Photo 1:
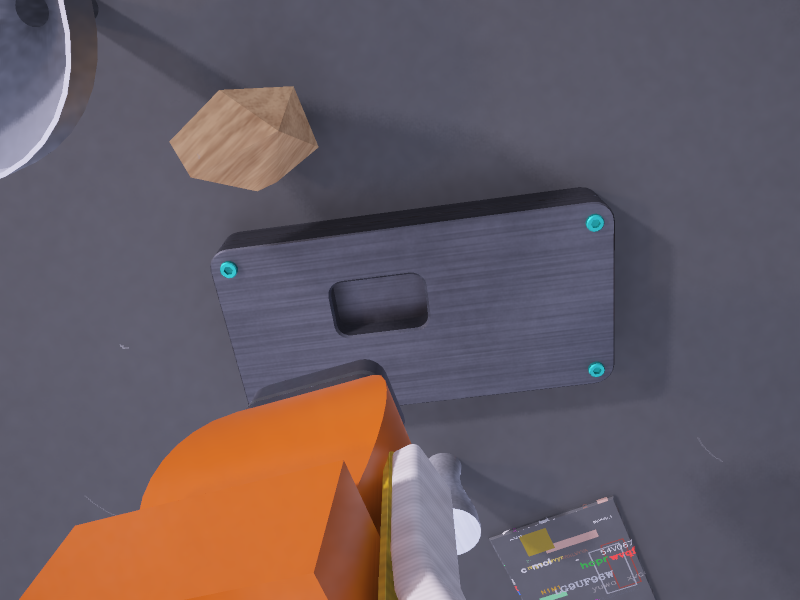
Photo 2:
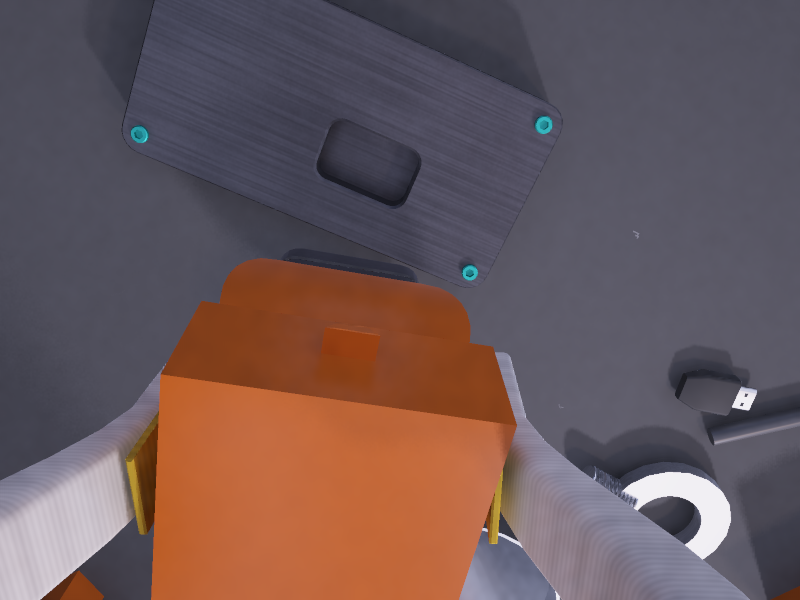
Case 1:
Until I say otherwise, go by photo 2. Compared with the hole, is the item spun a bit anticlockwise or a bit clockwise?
anticlockwise
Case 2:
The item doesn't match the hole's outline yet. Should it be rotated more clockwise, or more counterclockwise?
It should be rotated more clockwise.
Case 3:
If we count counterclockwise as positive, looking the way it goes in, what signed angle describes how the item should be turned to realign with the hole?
-12°
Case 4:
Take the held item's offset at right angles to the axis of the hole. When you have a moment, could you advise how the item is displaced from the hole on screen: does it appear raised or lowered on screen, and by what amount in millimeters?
Lowered, 12.7 mm
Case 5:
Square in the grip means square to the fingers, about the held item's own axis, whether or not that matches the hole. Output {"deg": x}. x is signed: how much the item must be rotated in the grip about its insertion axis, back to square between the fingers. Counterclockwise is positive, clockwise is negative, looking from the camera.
{"deg": 11}
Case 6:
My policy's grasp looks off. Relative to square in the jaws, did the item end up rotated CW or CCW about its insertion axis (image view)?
CW
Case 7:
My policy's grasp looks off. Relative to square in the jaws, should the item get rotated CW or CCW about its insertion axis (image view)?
CCW
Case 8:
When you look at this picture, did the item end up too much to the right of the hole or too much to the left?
right
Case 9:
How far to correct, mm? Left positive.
0.7 mm
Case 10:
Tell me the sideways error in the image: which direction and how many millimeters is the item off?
Right, 0.7 mm
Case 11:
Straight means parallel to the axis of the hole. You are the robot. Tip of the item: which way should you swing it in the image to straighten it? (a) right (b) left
a
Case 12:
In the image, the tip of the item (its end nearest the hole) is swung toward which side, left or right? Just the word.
left
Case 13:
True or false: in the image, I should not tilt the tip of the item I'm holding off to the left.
True
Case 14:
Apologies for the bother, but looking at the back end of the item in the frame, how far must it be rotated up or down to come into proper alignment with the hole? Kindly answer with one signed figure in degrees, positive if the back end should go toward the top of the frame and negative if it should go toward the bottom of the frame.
+4°
